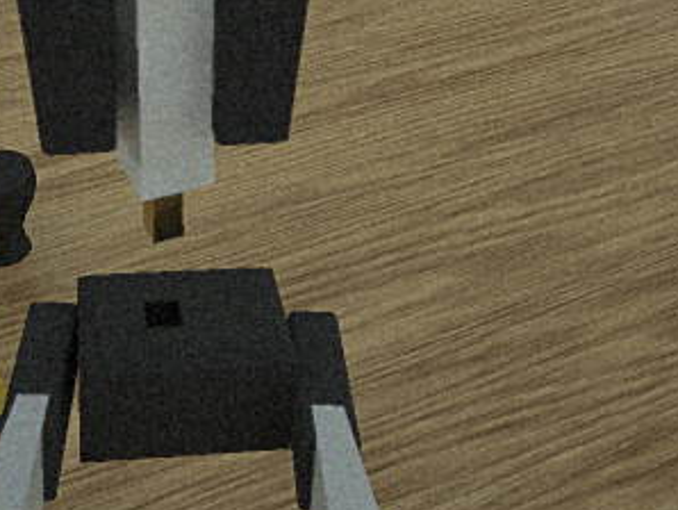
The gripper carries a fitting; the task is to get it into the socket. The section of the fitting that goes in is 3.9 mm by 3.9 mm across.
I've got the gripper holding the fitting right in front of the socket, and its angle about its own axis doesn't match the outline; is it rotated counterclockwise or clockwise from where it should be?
It's rotated 15° counterclockwise from where it should be.
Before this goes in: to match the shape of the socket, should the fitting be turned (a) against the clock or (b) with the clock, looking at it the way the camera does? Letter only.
b
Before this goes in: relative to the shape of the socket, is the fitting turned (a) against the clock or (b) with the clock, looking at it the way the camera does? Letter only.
a
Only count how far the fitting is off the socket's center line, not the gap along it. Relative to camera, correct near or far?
Near
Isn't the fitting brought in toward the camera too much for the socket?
No
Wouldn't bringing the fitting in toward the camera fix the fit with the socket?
Yes
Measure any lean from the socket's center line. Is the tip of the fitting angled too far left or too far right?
Too far right
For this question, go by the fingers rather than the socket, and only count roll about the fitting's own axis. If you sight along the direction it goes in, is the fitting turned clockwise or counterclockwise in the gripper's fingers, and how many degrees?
Counterclockwise, 15 degrees
